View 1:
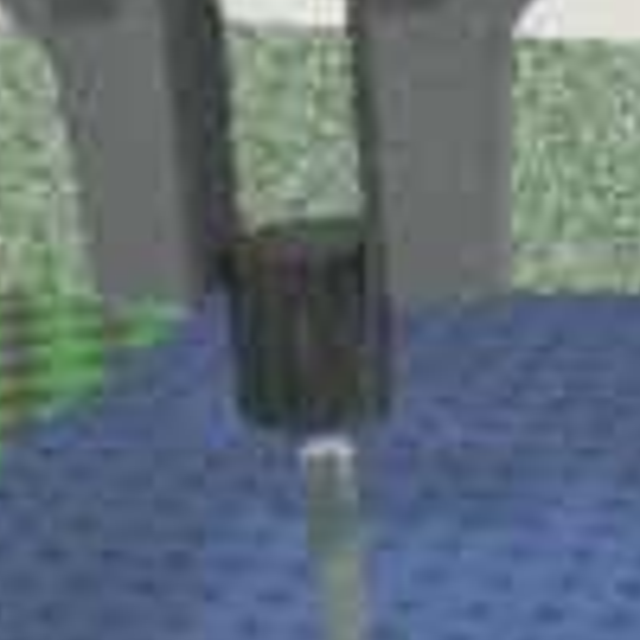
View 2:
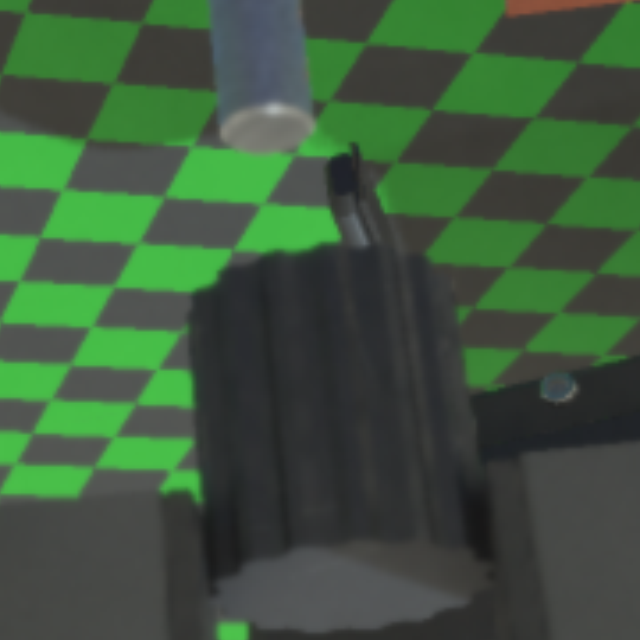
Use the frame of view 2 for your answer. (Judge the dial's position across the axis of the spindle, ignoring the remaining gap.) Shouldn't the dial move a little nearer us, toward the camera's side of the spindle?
Yes
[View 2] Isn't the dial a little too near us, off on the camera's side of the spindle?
No
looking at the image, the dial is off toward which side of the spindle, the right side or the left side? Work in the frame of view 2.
the right side
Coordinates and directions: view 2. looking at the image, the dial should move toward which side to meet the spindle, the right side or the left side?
the left side
